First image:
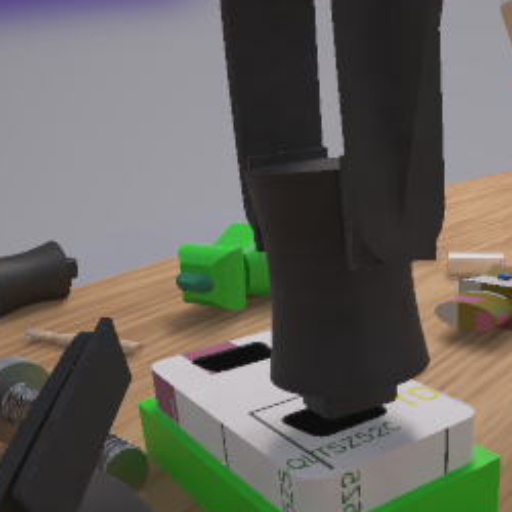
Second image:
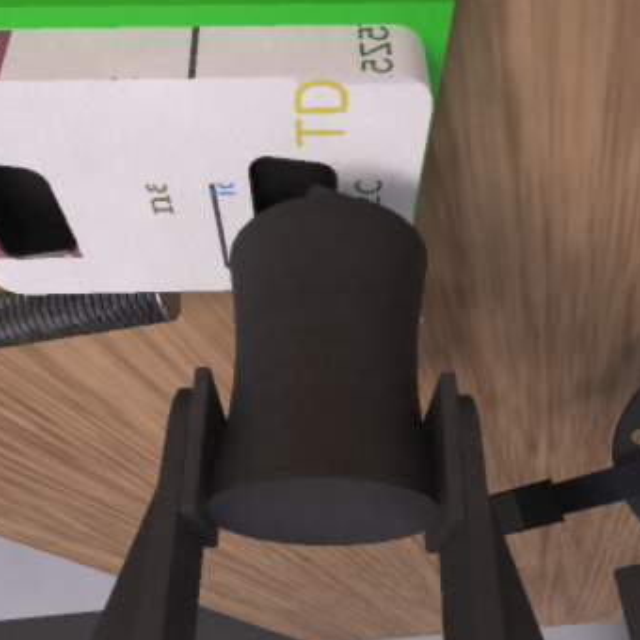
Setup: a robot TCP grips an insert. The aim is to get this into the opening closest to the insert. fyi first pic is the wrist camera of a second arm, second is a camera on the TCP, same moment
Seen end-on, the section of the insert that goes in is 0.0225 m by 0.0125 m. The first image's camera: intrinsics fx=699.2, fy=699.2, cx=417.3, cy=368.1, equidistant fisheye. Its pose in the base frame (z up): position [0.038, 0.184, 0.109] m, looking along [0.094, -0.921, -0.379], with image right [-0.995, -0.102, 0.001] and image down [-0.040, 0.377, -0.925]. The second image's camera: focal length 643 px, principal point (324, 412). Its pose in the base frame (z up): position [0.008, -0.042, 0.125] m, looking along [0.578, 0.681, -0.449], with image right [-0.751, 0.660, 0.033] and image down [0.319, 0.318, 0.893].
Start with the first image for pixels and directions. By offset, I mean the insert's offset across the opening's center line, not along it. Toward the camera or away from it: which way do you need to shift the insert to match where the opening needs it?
Away

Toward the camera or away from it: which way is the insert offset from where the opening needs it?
Toward

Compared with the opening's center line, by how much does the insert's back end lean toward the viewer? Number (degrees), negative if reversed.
-1

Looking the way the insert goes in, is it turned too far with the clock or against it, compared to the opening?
With it

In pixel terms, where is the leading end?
(353, 402)

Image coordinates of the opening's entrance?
(337, 414)

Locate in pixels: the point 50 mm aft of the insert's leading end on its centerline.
(334, 197)

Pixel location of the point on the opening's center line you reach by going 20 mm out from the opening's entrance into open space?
(334, 340)

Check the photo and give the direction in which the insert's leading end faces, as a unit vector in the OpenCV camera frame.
[0.06, 0.93, 0.36]

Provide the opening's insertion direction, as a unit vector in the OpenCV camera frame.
[0.00, 0.93, 0.38]

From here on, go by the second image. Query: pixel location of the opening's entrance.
(294, 209)

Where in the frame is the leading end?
(328, 228)

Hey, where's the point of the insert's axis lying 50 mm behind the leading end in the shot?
(323, 471)

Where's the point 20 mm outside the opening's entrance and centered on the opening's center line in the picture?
(296, 290)

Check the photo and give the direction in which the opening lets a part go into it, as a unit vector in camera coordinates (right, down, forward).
[-0.03, -0.89, 0.45]

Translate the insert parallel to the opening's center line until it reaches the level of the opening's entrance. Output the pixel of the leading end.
(327, 207)

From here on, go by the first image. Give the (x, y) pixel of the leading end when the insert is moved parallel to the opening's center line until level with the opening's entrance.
(354, 422)

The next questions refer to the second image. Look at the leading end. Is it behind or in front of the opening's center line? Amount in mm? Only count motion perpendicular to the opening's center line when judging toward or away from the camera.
In front, 0.3 mm

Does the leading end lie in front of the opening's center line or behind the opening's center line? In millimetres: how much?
In front, 0.3 mm
